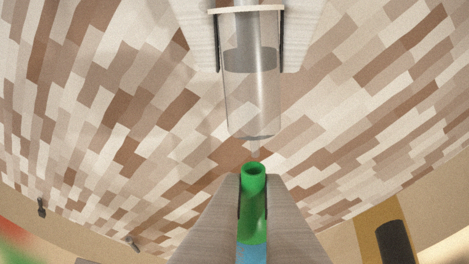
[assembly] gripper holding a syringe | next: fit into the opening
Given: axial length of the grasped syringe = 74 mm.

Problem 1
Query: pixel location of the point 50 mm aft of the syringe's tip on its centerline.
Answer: (248, 32)
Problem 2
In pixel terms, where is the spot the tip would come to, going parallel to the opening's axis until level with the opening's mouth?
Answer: (255, 165)
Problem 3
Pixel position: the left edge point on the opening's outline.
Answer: (243, 168)
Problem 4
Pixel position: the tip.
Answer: (255, 155)
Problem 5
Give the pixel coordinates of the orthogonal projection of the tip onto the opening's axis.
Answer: (253, 158)
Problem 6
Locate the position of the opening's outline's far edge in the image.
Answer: (253, 162)
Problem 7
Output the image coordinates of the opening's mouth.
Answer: (253, 168)
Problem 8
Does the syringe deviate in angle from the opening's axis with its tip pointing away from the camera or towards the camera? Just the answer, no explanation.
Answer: Towards
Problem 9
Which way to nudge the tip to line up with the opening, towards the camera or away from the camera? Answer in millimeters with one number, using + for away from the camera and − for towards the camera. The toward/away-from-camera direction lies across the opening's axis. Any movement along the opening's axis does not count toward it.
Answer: -2.1
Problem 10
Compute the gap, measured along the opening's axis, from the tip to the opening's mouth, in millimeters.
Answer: 5.4 mm
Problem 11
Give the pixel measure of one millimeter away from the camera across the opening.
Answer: 1.5
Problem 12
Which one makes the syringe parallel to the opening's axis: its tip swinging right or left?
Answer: Left
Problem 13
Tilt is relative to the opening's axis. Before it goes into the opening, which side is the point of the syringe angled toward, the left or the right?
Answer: It's angled toward the right.
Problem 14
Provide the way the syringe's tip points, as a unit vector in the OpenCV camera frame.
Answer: [0.08, 0.89, 0.46]
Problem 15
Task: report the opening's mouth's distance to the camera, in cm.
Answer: 10.8 cm
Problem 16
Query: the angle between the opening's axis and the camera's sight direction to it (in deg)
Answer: 48.8°
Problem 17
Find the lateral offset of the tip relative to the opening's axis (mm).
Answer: 2.3 mm
